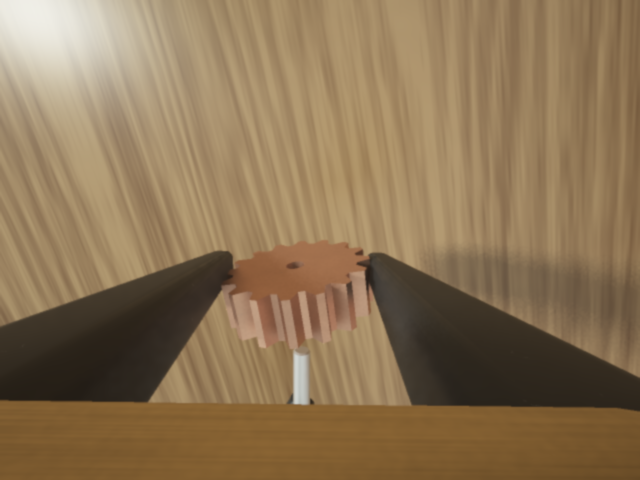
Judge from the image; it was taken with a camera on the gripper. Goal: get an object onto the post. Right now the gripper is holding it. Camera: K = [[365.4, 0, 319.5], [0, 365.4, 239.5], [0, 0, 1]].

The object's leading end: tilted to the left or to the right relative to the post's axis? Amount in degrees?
right, 8°
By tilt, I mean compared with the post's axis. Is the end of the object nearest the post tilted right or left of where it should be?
right
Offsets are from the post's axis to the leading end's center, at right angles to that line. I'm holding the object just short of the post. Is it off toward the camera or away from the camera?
It's off away from the camera.
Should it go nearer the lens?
Yes
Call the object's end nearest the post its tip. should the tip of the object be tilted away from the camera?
no
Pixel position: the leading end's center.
(301, 305)
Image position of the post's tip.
(301, 349)
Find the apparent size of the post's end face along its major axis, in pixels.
14 px
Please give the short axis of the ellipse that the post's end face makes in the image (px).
7 px
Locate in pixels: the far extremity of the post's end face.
(301, 346)
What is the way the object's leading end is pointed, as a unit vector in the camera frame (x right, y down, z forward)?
[0.13, 0.94, 0.32]
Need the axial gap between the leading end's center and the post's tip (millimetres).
16.0 mm
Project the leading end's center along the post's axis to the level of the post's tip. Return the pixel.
(301, 347)
